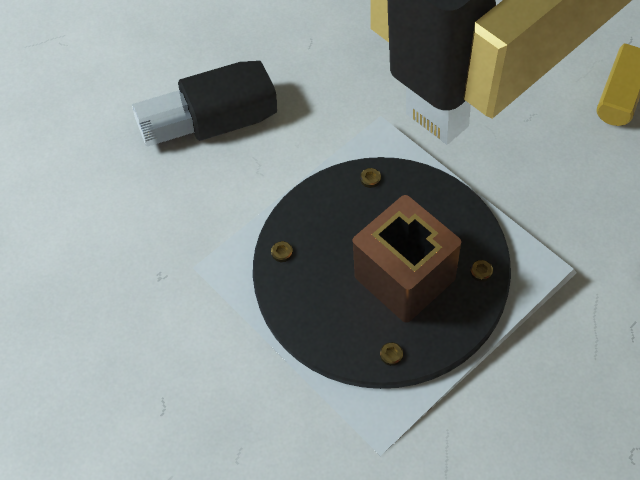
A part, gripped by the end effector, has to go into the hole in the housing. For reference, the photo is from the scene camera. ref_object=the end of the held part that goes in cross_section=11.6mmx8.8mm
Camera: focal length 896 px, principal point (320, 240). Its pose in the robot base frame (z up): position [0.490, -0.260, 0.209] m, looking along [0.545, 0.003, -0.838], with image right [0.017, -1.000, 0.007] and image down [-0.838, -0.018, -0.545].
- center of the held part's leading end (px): (437, 120)
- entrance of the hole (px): (406, 240)
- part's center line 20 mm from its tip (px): (439, 56)
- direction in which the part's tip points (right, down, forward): [0.09, 0.49, 0.86]
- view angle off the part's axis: 37 deg
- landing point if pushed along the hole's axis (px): (428, 218)
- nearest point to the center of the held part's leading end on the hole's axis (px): (411, 145)
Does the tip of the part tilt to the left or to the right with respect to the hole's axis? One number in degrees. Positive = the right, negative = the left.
+2
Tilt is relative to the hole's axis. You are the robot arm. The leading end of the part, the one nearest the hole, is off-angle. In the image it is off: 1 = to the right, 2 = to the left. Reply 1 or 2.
1
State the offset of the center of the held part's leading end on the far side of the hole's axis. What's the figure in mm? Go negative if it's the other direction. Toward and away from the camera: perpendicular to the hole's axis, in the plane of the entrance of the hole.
+7
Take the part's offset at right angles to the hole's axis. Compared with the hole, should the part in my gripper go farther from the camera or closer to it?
It should go closer to the camera.
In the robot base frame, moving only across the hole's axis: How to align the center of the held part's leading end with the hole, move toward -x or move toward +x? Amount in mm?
6 mm -x
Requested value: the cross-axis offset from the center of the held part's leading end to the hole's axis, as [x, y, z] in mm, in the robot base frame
[-6.1, 5.5, -0.7]
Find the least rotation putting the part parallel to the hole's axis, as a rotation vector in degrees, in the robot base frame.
[2, 0, 0]
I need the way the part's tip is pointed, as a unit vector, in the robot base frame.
[0.06, -0.10, -0.99]
